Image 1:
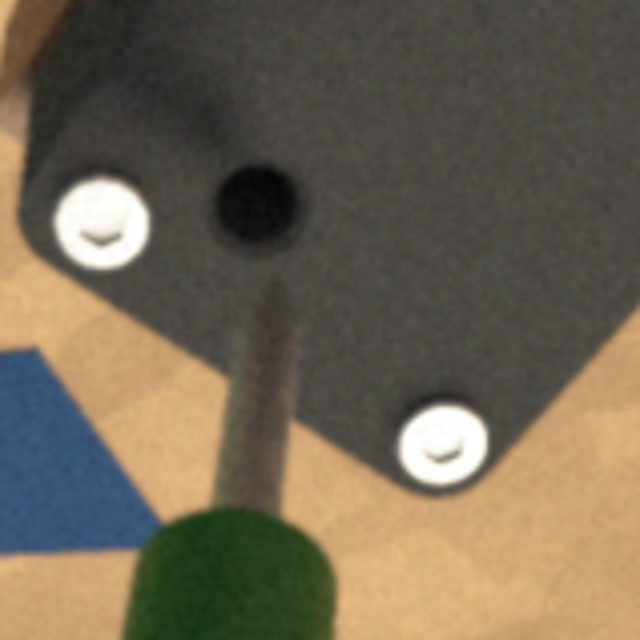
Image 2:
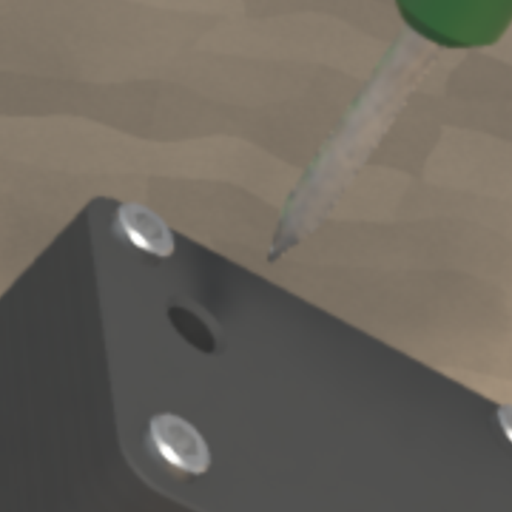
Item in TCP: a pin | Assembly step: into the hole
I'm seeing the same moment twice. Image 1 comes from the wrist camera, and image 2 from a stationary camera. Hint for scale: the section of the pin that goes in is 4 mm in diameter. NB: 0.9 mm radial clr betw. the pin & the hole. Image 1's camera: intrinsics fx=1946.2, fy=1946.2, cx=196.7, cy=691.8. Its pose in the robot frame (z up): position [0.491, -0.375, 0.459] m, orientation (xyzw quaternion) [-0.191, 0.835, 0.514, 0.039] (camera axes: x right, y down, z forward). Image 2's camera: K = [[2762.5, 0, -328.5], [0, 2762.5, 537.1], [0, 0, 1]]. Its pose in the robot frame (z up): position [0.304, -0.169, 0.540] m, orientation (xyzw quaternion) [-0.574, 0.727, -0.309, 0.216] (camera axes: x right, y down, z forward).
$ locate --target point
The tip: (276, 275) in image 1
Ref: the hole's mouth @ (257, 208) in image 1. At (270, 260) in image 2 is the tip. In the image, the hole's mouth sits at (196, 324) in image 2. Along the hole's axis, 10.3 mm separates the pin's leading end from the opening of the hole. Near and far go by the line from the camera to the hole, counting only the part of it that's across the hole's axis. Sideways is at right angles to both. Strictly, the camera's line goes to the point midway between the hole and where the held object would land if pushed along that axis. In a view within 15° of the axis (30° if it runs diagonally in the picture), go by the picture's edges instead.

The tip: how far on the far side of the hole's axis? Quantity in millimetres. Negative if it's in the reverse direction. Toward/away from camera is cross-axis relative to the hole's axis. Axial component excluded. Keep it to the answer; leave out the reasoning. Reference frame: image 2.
-0.5
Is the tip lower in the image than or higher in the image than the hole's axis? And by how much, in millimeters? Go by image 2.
Lower, 0.6 mm
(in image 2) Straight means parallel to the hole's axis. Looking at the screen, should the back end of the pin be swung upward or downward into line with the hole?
downward
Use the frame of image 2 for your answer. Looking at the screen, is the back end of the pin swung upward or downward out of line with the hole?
upward
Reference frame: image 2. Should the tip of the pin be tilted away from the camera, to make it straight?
No
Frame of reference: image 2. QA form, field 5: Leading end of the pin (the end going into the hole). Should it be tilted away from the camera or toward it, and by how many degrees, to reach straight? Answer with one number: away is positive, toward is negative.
-5.0°
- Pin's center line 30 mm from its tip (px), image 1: (235, 586)
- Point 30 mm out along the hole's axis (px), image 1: (284, 422)
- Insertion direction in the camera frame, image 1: [-0.03, -0.59, 0.80]
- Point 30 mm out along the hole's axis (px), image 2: (414, 109)
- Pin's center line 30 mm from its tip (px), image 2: (445, 5)
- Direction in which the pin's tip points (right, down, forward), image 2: [-0.36, 0.66, 0.66]
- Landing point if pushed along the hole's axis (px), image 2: (198, 330)
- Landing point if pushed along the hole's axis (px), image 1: (267, 211)
